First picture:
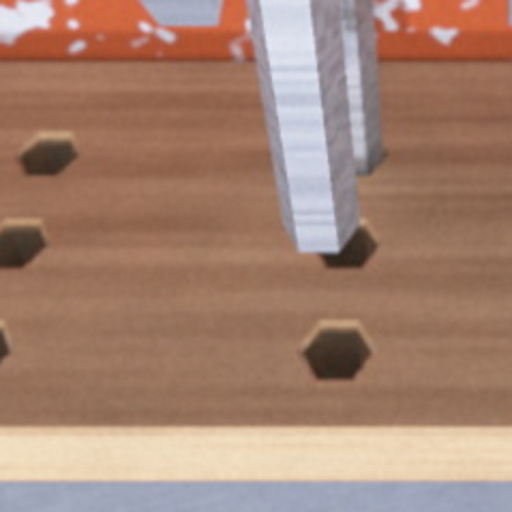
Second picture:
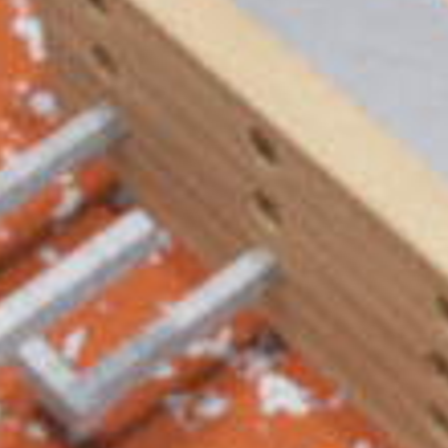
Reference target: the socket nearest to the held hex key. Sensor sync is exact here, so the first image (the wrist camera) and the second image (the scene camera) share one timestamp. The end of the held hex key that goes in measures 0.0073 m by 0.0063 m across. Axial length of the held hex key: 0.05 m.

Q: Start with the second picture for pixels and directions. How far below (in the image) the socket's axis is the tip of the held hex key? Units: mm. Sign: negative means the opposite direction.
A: -0.1
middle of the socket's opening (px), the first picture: (336, 350)
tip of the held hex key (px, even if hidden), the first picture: (322, 227)
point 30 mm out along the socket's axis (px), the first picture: (312, 163)
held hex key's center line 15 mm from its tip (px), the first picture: (307, 116)
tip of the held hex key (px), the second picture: (149, 229)
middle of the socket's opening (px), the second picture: (262, 150)
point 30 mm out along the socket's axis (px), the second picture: (99, 265)
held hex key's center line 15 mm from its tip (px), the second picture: (65, 288)
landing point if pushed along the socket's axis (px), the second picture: (261, 150)
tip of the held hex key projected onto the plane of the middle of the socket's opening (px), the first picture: (337, 349)
